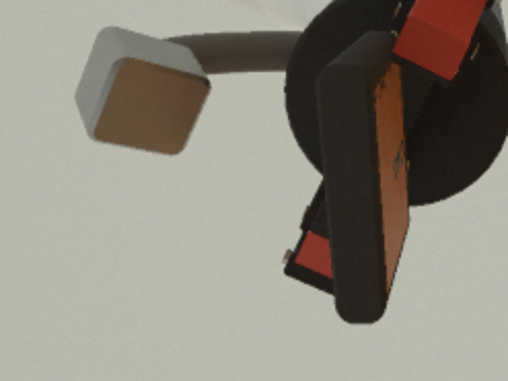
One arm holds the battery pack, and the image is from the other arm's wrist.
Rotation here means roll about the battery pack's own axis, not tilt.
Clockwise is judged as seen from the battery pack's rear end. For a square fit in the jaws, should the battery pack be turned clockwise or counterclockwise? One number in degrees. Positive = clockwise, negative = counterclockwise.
-28
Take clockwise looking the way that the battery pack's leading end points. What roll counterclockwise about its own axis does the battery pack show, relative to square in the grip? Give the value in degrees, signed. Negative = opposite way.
-28
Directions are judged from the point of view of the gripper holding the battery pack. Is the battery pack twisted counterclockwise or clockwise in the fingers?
Clockwise
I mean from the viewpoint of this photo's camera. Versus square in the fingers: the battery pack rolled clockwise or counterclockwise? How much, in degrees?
Counterclockwise, 28 deg
